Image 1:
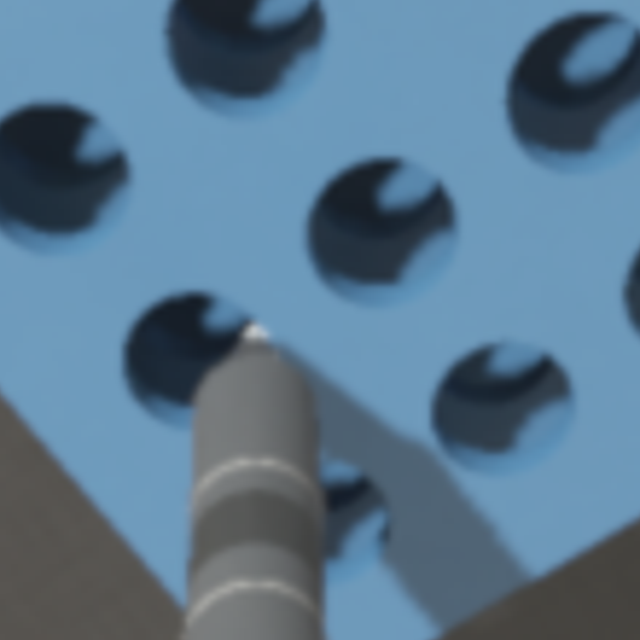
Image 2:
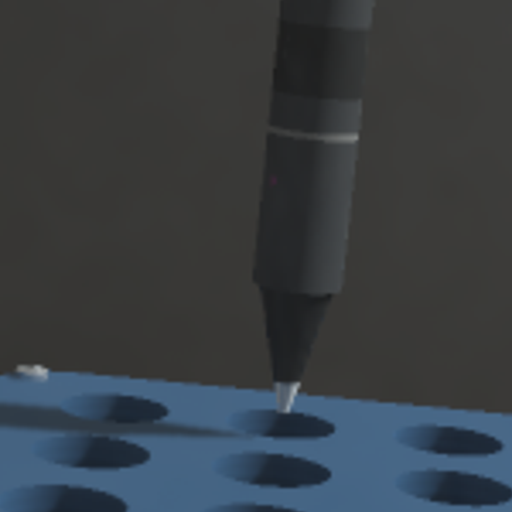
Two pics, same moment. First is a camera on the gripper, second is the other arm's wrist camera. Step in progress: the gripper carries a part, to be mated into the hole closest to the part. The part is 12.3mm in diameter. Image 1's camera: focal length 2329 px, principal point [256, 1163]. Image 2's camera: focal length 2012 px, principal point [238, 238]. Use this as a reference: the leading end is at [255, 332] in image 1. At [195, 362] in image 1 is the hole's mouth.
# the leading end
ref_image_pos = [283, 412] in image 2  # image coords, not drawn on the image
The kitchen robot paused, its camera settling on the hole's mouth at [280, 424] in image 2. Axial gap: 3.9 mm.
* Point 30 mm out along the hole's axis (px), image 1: [190, 508]
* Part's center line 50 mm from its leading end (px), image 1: [255, 584]
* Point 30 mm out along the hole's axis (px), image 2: [298, 216]
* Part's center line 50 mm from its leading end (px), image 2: [321, 51]
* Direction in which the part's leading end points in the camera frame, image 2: [-0.10, 0.98, 0.17]
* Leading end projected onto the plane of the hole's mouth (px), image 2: [280, 439]
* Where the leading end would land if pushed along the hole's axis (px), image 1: [255, 315]
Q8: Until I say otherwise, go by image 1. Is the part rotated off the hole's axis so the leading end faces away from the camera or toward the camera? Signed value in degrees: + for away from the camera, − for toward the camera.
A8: 1.1
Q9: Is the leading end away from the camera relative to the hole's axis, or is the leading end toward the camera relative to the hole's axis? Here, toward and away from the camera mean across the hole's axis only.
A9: Toward
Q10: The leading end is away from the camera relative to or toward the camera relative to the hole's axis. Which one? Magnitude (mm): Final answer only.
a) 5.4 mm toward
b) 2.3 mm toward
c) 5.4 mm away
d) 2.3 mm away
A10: a
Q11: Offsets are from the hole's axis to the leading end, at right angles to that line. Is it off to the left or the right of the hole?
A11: right
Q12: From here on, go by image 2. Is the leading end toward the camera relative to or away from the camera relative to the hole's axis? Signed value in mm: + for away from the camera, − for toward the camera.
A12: -8.3
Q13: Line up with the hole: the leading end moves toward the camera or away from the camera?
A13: Away
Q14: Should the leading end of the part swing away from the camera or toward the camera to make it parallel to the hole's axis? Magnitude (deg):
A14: Toward, 0.5 deg
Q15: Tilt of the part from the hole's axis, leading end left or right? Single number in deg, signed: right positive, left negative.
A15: -1.0
